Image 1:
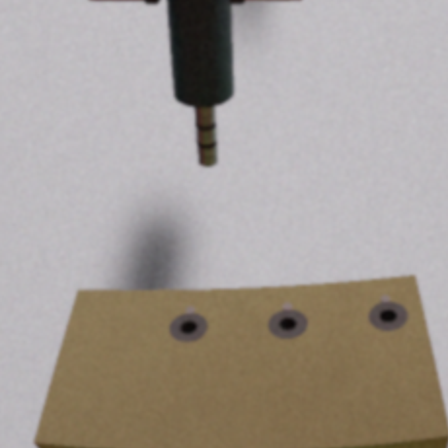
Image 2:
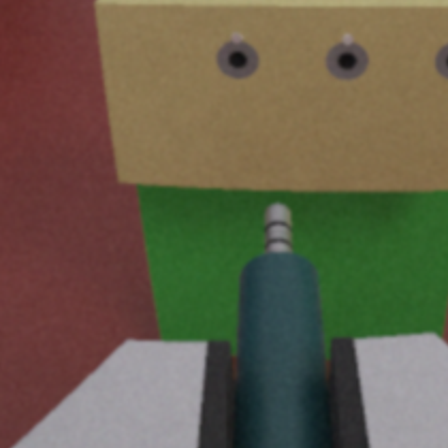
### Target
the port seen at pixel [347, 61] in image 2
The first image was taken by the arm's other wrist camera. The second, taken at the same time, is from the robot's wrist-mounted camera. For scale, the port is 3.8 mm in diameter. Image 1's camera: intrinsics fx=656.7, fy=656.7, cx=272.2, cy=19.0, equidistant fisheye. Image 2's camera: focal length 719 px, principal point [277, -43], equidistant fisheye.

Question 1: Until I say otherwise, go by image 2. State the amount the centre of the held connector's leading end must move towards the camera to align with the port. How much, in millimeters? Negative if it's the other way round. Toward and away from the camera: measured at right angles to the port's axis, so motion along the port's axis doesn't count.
1.5
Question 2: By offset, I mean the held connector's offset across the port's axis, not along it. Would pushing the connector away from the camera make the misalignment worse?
Yes
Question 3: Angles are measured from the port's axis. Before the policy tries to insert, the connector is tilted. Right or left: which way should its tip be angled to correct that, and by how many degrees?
Right, 5 degrees
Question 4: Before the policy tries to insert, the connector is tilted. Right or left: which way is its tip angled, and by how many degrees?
Left, 5 degrees
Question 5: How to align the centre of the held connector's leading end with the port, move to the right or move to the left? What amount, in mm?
Right, 10.4 mm
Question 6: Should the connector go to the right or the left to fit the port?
It should go to the right.
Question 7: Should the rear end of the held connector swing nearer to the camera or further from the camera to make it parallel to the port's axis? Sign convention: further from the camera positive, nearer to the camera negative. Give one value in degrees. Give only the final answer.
0
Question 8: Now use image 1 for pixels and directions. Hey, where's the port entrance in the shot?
[287, 323]
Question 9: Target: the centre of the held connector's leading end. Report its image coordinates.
[208, 163]
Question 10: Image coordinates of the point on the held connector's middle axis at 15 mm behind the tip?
[203, 86]
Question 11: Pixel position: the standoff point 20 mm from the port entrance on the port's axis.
[280, 259]
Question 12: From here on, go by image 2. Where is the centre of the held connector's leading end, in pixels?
[277, 211]
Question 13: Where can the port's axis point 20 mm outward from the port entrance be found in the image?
[349, 113]
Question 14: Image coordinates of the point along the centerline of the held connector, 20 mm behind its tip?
[279, 314]
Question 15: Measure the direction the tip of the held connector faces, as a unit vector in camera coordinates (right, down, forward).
[-0.01, -0.31, 0.95]
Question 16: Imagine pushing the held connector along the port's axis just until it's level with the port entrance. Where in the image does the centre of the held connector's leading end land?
[293, 66]
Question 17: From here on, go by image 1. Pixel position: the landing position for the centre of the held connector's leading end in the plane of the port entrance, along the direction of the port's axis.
[238, 330]
